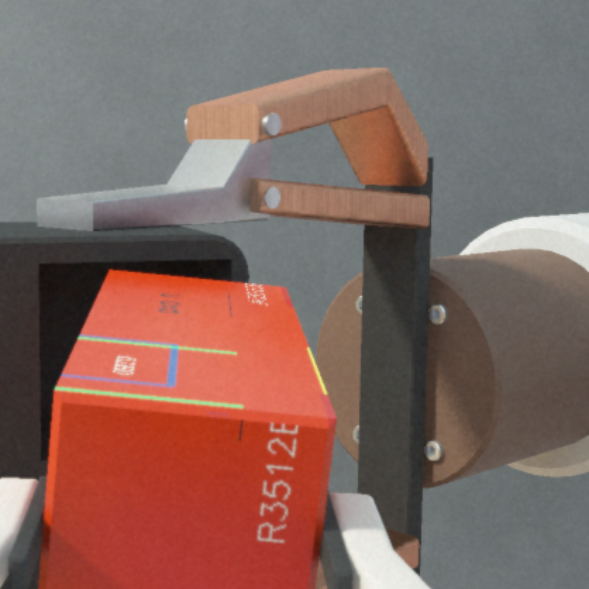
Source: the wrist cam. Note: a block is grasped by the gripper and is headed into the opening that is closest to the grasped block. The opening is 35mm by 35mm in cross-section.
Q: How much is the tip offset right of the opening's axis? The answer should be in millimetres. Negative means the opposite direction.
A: 7.3
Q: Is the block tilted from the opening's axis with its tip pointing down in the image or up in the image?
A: Up
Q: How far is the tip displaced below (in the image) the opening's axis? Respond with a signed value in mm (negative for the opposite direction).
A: -0.3
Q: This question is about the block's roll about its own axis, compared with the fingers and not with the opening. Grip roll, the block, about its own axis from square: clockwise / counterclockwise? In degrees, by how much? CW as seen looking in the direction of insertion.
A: Clockwise, 3°
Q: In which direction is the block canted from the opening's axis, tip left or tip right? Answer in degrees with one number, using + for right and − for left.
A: 16
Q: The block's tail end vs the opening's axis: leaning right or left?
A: Left
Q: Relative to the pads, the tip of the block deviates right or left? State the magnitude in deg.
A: 0°
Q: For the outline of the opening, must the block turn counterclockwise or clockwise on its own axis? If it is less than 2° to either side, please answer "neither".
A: Counterclockwise
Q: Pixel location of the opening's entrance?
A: [137, 359]
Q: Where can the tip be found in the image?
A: [189, 363]
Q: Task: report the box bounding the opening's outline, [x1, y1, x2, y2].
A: [38, 259, 232, 461]
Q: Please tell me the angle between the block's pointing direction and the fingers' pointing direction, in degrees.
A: 0°
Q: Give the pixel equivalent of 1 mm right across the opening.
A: 5.5
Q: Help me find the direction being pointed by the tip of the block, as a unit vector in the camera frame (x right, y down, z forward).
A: [0.02, -0.19, 0.98]
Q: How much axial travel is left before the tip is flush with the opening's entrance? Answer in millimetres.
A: 7.8 mm
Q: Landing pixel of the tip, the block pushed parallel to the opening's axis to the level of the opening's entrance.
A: [177, 355]
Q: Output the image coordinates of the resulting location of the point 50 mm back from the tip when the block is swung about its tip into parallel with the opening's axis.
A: [290, 426]
